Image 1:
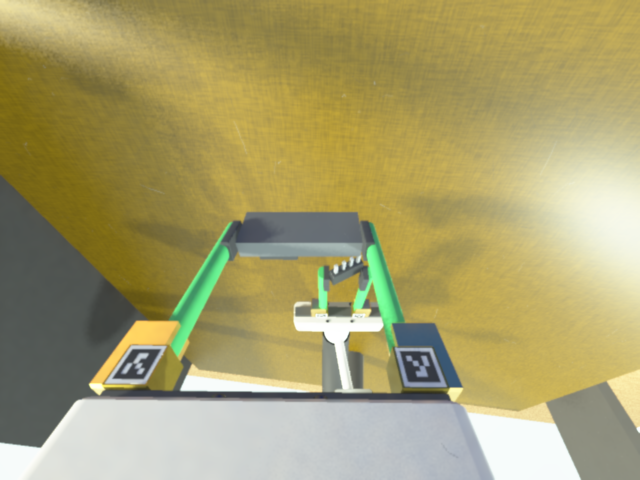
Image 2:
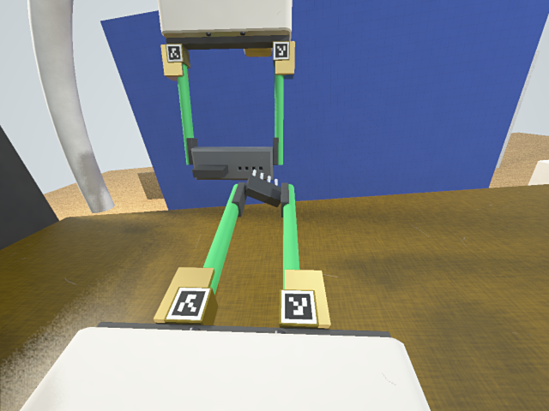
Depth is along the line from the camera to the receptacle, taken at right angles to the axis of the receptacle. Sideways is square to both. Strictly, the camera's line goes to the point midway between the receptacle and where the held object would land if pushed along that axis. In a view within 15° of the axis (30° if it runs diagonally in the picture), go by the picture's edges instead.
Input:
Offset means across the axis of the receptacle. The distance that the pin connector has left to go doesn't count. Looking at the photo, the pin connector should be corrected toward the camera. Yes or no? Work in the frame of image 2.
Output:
No
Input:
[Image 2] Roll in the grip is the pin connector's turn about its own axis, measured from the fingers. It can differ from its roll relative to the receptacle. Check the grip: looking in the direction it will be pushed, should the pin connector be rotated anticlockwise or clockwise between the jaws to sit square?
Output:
It should be rotated anticlockwise between the jaws.
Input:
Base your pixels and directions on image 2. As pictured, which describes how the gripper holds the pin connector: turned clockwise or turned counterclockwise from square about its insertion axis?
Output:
It's held turned clockwise from square.
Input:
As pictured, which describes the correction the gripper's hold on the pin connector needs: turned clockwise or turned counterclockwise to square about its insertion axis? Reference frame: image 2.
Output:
It needs to be turned counterclockwise.
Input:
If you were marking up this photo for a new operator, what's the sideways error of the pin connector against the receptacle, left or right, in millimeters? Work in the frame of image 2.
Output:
Right, 18 mm
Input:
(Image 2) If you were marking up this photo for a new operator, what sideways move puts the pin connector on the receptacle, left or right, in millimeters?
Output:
Left, 18 mm
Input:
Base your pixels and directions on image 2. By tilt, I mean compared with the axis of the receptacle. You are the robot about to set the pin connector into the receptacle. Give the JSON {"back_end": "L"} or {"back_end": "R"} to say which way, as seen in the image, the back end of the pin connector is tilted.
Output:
{"back_end": "R"}
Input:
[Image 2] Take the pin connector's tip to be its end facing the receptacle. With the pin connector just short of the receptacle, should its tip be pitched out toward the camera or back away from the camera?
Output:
Back away from the camera
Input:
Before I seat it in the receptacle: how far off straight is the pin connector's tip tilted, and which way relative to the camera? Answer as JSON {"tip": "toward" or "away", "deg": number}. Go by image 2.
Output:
{"tip": "toward", "deg": 14.7}
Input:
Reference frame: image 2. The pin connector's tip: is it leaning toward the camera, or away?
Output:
toward
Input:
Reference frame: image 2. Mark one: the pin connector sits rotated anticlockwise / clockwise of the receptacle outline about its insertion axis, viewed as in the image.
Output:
clockwise
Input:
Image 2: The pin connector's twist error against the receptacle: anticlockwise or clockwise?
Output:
The twist error is clockwise.
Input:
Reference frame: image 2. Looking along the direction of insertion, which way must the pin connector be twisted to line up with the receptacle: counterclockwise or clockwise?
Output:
counterclockwise
